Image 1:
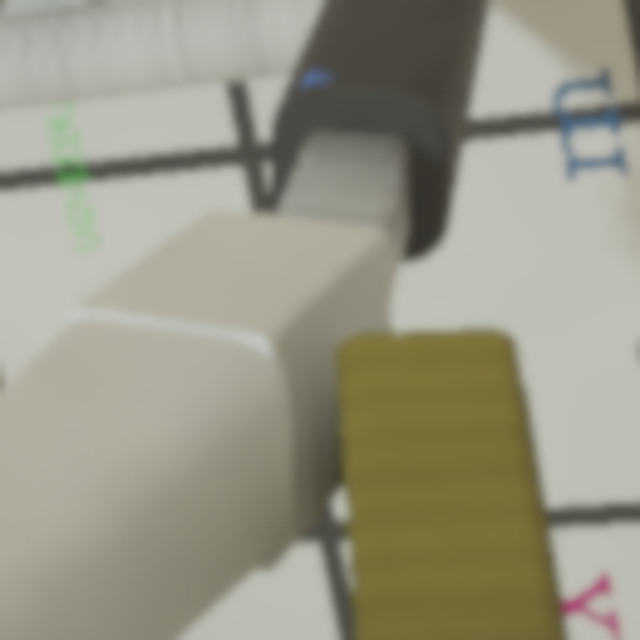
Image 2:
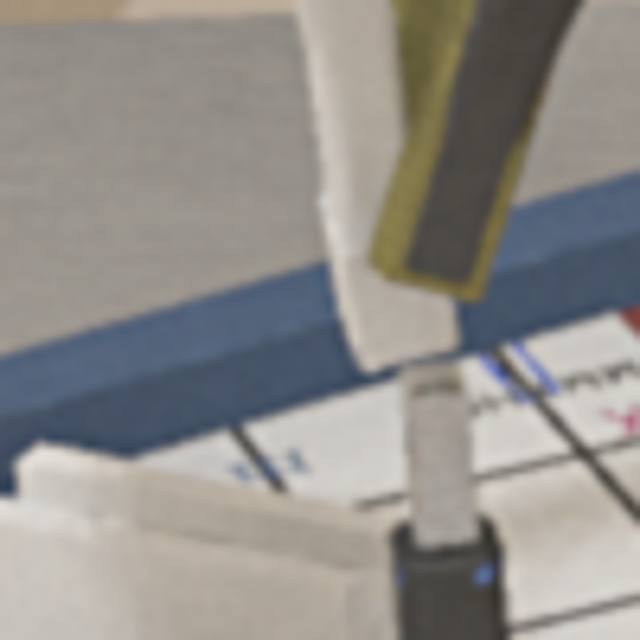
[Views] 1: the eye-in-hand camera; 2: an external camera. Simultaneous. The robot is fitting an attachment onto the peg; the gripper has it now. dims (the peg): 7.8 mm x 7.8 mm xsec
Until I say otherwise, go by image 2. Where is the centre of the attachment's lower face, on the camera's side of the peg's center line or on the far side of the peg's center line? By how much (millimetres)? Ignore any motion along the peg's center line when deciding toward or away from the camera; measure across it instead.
0 mm
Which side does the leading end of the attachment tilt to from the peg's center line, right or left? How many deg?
4 deg right
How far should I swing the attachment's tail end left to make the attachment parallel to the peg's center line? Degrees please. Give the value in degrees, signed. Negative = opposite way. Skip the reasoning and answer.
-4
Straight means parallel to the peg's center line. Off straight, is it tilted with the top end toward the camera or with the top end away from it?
Top toward
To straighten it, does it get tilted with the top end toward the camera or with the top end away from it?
Top away
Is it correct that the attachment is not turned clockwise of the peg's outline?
Yes
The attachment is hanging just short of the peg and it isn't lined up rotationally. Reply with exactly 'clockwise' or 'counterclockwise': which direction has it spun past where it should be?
counterclockwise
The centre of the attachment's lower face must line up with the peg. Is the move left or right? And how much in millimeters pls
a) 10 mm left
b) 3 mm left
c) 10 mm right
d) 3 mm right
d
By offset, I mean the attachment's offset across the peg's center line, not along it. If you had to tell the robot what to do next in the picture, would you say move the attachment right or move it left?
I'd say move it right.
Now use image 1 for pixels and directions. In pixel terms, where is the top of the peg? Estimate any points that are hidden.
(315, 322)
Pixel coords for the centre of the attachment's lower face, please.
(299, 317)
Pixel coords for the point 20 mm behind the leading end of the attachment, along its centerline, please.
(154, 450)
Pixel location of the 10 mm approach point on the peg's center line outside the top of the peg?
(290, 403)
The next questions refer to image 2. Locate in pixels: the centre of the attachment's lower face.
(400, 330)
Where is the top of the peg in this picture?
(432, 372)
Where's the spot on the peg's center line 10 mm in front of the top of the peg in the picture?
(426, 299)
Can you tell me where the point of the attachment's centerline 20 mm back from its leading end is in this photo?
(378, 203)
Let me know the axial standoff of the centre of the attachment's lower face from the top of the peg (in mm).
6
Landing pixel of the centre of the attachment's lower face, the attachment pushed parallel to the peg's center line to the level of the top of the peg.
(404, 376)
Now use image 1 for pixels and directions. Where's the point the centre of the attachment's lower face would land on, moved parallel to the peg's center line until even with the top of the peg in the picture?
(314, 270)
